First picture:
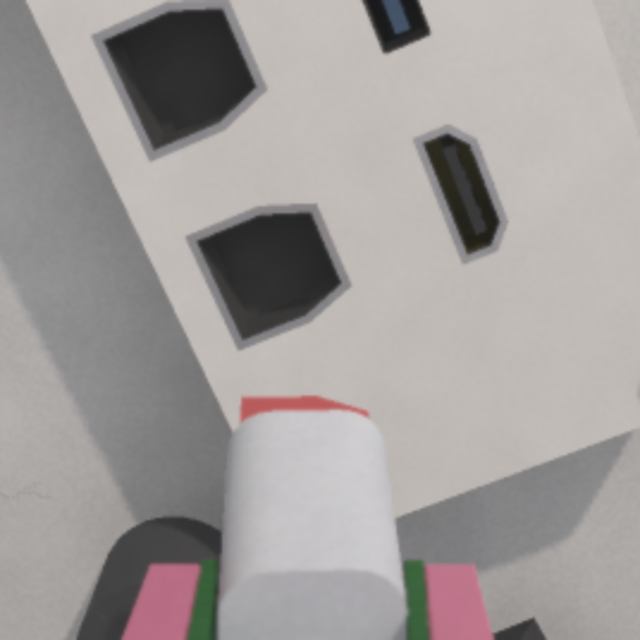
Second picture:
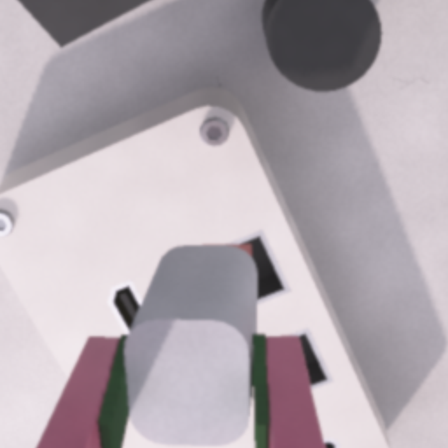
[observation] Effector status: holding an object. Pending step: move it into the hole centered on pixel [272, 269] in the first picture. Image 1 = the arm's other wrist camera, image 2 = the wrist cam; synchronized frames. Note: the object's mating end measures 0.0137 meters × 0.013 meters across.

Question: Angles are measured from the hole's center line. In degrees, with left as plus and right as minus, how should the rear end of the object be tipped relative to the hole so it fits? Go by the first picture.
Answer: +5°
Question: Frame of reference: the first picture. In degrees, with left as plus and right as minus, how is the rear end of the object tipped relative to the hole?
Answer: -5°
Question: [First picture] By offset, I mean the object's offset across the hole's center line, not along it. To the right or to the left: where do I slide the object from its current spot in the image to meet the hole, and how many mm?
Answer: To the left, 7.5 mm
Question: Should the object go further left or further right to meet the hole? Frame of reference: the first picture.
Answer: left
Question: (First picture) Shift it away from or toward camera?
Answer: Toward
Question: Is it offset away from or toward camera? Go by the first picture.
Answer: Away
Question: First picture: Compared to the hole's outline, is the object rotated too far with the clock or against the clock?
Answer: with
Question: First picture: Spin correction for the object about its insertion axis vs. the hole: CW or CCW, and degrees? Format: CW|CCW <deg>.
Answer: CCW 23
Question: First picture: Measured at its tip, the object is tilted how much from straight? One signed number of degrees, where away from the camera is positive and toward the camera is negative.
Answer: -5°
